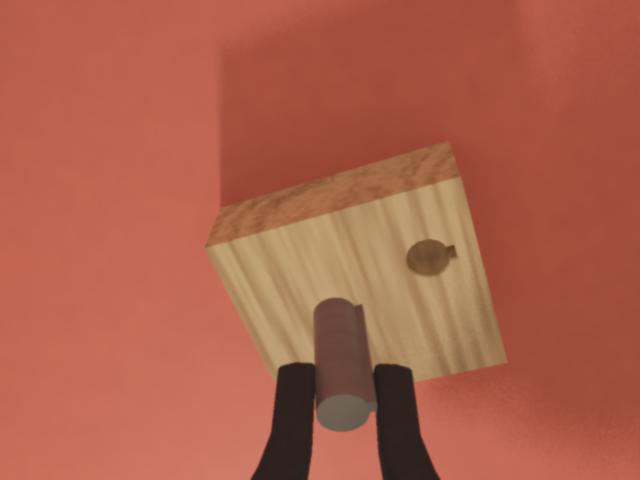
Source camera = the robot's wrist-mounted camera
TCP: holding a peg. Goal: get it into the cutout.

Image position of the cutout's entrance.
[428, 258]
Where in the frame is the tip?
[335, 315]
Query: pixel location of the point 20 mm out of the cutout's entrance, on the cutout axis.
[436, 303]
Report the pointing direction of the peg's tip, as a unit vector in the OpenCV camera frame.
[-0.03, -0.53, 0.85]
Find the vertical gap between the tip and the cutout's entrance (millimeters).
27 mm
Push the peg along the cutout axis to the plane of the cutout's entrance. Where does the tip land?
[337, 252]
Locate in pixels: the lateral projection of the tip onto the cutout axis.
[440, 322]
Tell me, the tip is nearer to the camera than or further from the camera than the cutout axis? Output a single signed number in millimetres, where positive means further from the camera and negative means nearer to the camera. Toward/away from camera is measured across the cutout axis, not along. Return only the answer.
-4
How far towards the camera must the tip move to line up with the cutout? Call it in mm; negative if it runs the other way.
-4
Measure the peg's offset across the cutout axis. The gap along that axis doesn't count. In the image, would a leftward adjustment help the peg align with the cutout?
No
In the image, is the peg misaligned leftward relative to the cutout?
Yes
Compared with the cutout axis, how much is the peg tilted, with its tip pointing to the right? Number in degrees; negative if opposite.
-4
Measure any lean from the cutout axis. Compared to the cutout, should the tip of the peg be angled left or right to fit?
Right.
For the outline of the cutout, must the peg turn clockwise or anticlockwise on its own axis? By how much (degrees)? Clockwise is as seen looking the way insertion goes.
anticlockwise, 3 degrees
